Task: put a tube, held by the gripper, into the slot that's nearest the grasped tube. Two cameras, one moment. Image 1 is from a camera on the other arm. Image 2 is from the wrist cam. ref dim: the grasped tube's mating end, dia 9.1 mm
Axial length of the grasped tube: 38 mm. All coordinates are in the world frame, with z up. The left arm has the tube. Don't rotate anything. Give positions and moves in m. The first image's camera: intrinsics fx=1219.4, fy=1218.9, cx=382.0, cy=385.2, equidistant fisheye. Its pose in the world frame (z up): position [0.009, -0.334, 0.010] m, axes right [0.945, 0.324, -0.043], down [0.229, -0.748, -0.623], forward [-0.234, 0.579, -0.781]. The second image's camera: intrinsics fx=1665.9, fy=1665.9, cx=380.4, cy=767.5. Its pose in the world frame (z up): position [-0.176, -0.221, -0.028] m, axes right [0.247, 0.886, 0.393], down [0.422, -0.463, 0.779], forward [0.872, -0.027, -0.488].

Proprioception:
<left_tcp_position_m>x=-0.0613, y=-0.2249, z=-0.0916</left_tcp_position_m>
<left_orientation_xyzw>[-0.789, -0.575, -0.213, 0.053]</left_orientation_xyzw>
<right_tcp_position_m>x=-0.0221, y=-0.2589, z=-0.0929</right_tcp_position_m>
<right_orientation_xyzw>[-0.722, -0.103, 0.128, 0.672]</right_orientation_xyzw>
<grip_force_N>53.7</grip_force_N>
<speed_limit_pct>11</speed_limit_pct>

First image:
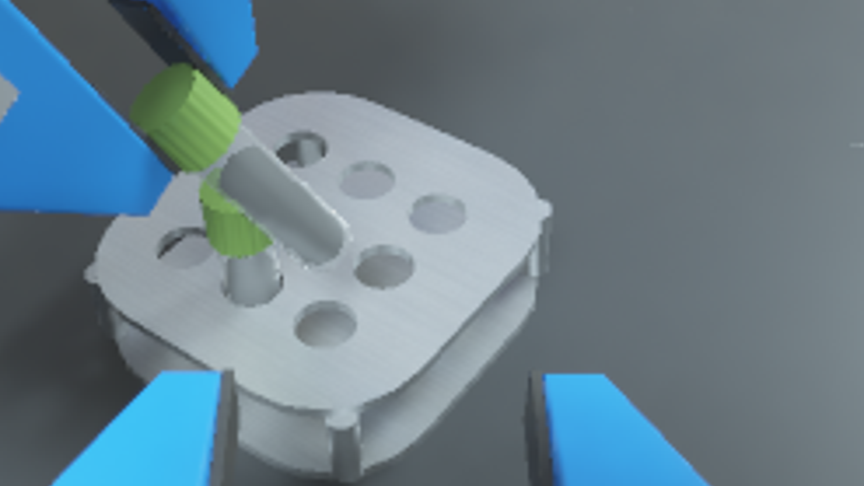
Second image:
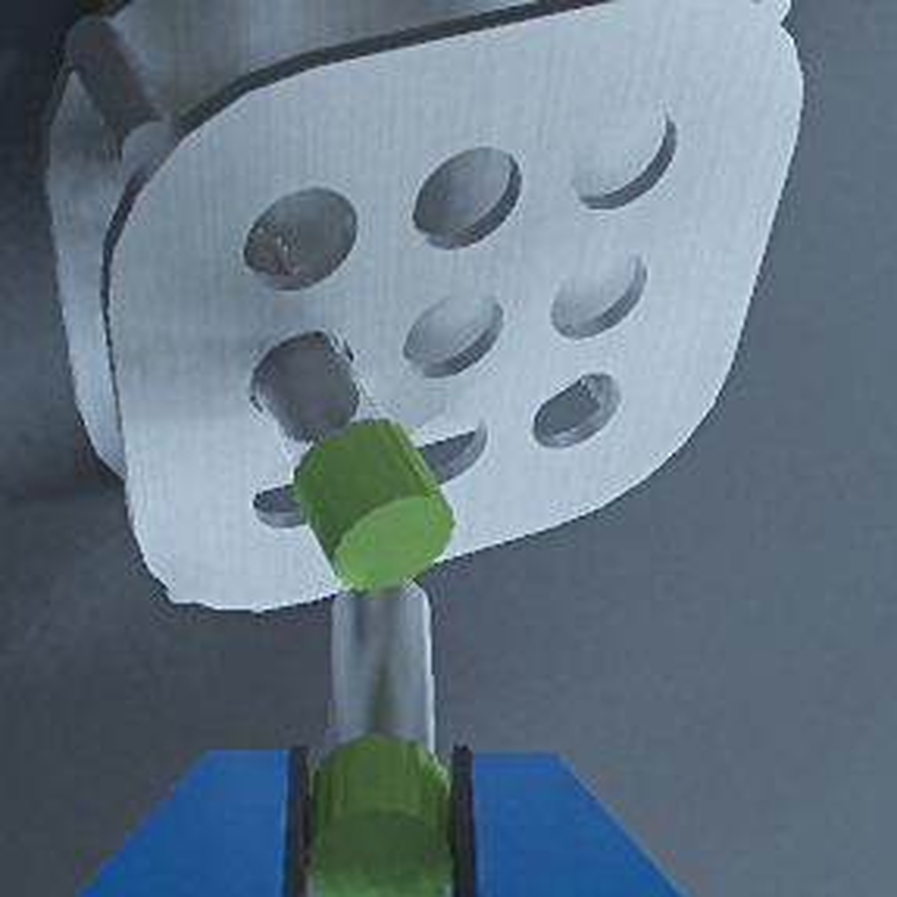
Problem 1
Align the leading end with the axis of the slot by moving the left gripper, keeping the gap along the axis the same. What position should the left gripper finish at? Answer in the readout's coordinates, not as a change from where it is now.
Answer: x=-0.0624, y=-0.2265, z=-0.0916

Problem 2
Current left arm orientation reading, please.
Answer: [-0.789, -0.575, -0.213, 0.053]
